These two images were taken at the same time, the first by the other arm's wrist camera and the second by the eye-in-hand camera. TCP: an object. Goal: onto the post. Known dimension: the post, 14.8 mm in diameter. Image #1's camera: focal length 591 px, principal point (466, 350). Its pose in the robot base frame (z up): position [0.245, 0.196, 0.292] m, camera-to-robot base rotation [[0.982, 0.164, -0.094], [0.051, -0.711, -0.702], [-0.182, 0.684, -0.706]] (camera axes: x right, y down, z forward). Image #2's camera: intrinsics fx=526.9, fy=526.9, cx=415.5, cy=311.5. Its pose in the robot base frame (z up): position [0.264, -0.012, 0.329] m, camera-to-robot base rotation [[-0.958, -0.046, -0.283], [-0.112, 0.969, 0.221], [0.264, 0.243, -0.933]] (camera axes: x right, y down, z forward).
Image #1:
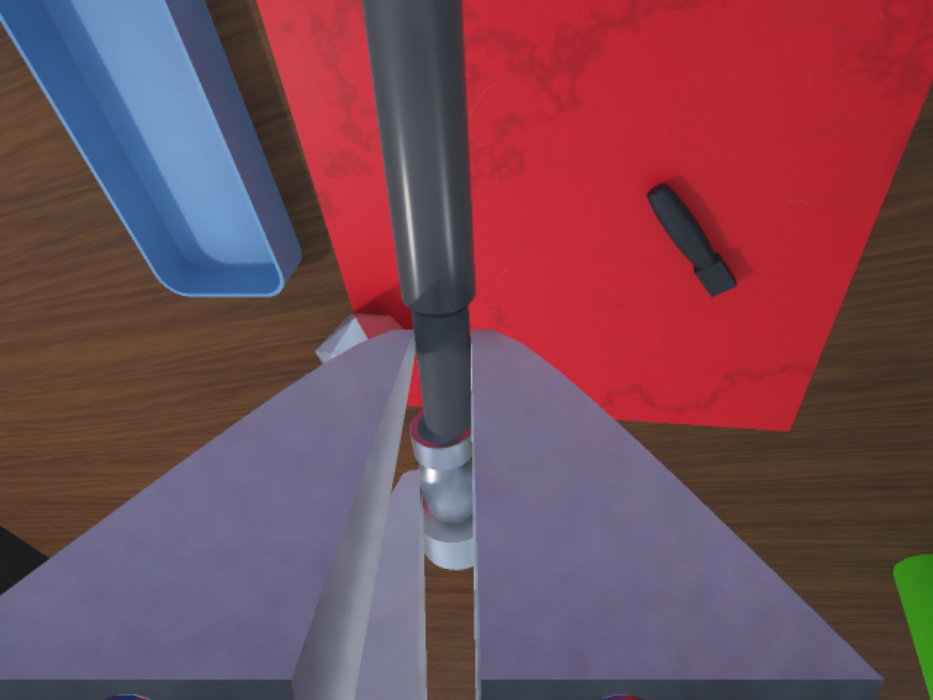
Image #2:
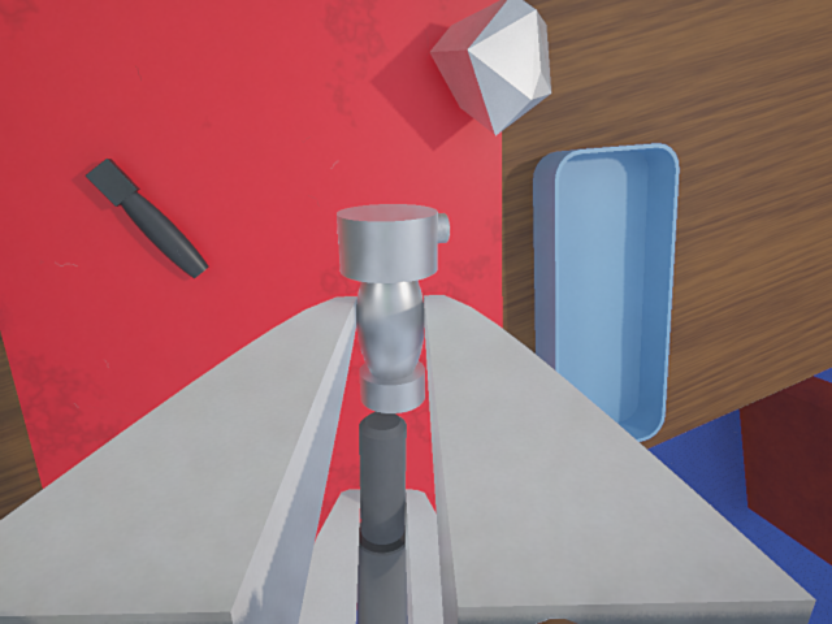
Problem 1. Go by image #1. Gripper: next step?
Swing the object's back end 2.0° to the left, pivoting on its leading end. Shift the object 2.8 mm to the right and 5.1 mm nearer to the camera. Then push it straight on.
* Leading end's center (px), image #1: (441, 425)
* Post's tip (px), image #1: (450, 423)
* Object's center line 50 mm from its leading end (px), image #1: (456, 523)
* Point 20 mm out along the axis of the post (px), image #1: (454, 469)
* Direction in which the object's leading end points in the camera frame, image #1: [-0.08, -0.79, -0.61]
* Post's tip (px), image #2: (382, 420)
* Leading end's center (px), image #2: (393, 397)
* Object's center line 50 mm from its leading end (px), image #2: (388, 238)
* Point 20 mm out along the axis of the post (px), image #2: (382, 361)
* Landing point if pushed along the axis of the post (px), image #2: (392, 411)
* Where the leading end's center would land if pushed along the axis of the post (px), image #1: (440, 412)
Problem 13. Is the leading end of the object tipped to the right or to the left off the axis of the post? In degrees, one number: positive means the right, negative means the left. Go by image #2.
1.9
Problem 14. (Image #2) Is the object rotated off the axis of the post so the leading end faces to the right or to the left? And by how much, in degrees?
Right, 1.9°
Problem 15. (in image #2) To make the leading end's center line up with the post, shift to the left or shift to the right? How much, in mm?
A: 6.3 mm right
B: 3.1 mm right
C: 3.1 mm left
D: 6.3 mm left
C
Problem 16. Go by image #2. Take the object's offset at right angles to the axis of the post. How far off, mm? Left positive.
-3.1 mm
